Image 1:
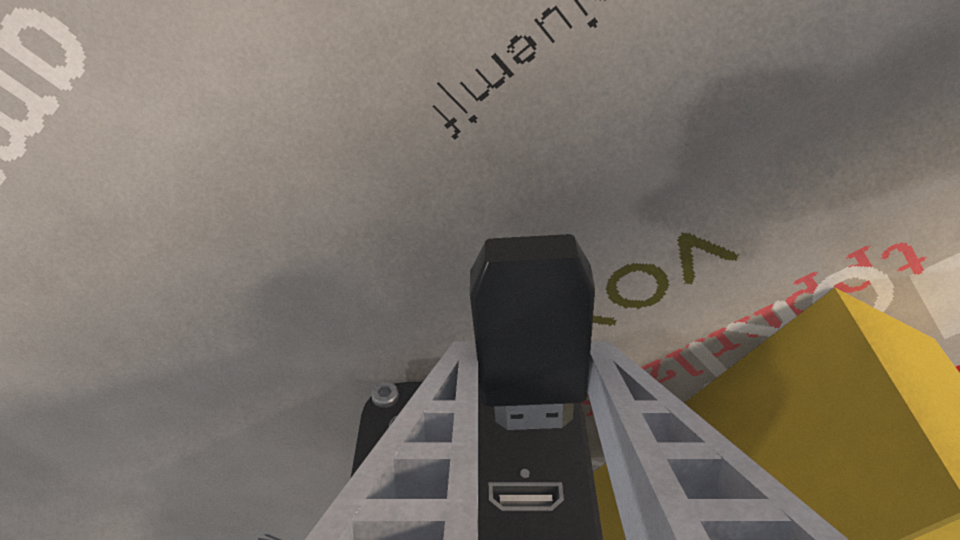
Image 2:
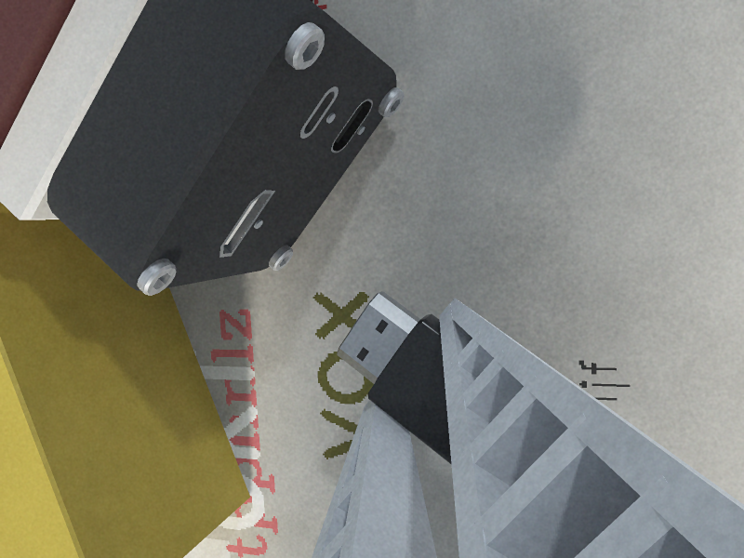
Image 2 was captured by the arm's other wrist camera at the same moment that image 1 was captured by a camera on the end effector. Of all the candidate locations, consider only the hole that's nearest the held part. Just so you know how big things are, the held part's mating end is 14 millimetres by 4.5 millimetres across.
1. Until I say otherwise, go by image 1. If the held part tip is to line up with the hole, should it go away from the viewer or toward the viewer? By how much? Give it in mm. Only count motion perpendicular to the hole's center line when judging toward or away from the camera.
0 mm
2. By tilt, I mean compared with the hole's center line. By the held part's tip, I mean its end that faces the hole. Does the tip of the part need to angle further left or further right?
Further left
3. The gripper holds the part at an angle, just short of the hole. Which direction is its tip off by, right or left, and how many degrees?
Right, 4 degrees
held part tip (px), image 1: [534, 419]
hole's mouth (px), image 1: [526, 496]
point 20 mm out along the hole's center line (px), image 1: [531, 444]
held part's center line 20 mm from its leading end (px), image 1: [532, 346]
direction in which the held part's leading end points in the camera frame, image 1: [0.07, 0.74, 0.67]
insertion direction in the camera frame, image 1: [0.00, 0.74, 0.67]
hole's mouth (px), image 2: [244, 224]
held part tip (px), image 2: [357, 323]
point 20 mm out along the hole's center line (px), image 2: [322, 293]
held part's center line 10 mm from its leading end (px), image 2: [401, 357]
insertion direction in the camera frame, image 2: [-0.75, -0.64, 0.17]
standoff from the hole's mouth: 28 mm
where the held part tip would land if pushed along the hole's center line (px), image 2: [244, 224]
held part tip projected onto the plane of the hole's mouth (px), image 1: [526, 496]
